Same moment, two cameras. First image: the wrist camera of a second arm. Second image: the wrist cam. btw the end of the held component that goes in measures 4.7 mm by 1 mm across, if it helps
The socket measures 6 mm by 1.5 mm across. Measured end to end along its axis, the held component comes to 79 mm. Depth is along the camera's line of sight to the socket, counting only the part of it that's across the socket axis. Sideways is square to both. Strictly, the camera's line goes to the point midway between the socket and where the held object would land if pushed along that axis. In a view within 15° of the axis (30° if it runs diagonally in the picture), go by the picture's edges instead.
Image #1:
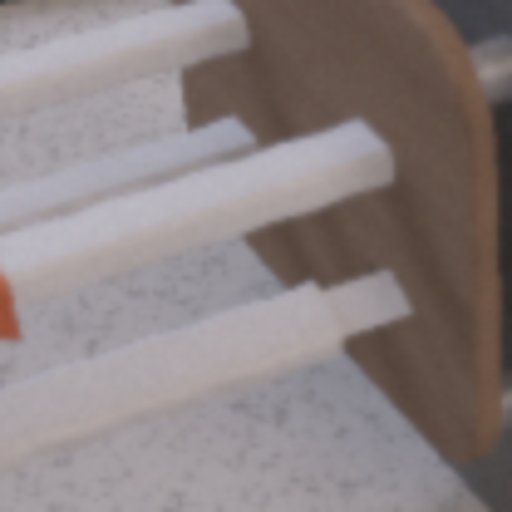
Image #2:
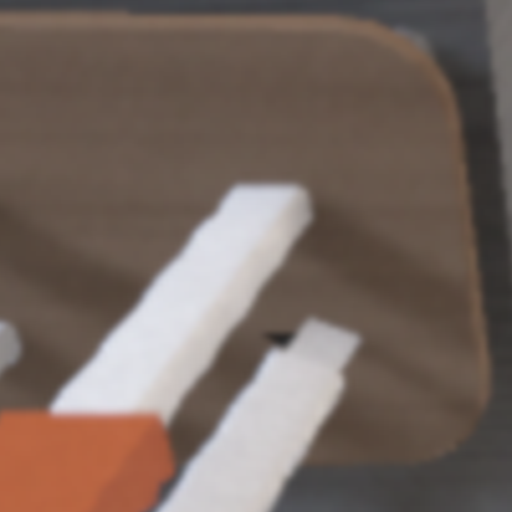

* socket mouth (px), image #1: (383, 282)
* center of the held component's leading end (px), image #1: (400, 293)
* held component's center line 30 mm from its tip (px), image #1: (68, 408)
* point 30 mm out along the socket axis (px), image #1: (61, 401)
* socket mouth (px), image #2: (296, 340)
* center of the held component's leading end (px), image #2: (334, 332)
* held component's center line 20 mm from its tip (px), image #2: (240, 472)
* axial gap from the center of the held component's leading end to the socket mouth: 0.2 mm
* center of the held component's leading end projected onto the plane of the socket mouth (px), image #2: (334, 330)
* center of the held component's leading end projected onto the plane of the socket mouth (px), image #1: (402, 292)

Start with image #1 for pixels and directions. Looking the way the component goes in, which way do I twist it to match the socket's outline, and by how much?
Counterclockwise, 24°

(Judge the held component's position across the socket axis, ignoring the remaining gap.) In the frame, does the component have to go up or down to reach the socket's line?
It has to go up in the frame.

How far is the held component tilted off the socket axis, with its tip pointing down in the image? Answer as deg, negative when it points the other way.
1

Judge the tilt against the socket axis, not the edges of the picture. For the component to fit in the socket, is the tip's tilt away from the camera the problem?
No

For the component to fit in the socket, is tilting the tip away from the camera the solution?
Yes

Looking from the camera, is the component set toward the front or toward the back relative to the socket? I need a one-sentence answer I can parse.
It is set toward the front.

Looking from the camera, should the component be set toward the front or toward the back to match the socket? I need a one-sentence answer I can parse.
It should be set toward the back.

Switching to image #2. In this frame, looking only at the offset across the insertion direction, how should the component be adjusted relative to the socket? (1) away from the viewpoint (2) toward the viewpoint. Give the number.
1
